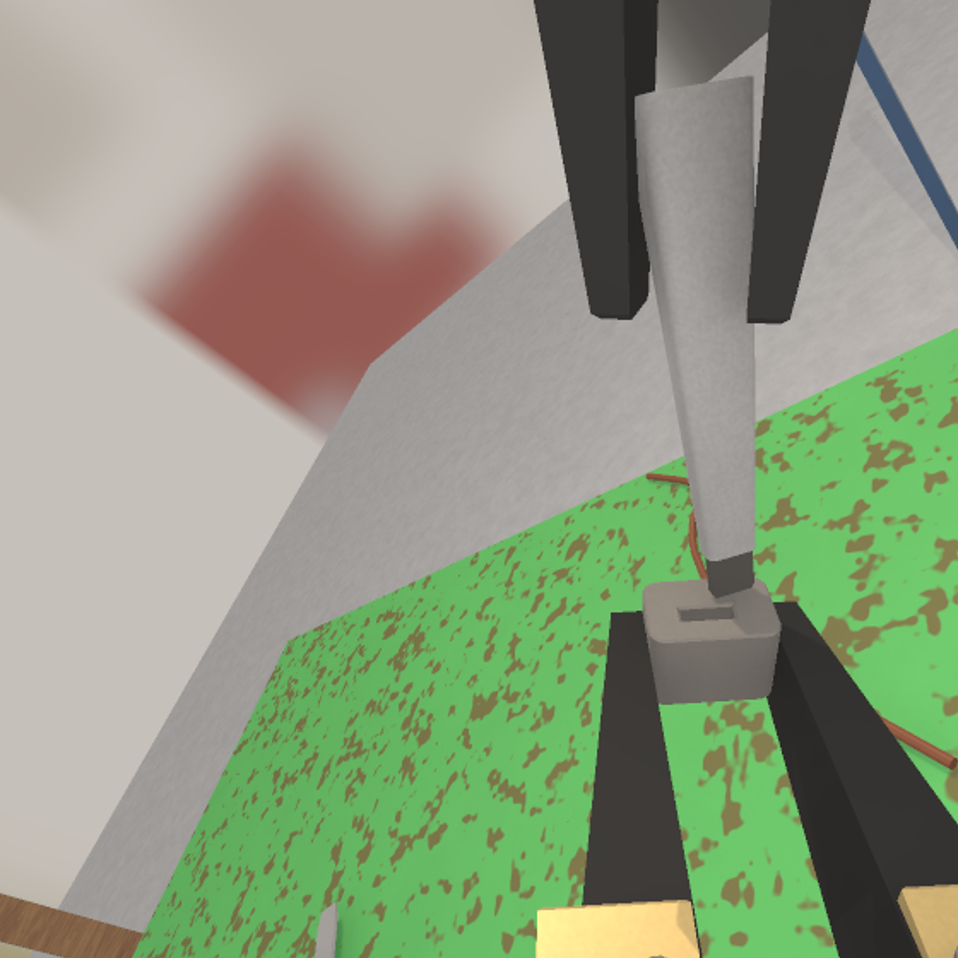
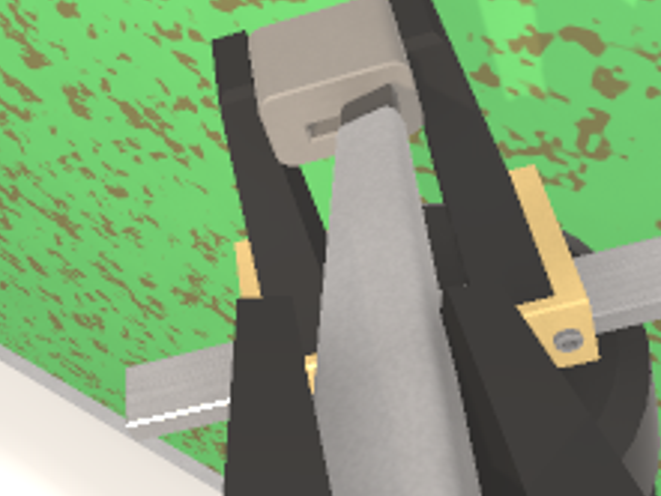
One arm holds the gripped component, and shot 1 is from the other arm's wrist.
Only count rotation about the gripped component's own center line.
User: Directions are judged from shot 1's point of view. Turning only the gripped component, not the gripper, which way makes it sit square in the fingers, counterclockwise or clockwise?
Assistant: Clockwise
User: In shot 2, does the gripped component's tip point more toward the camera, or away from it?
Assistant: Away
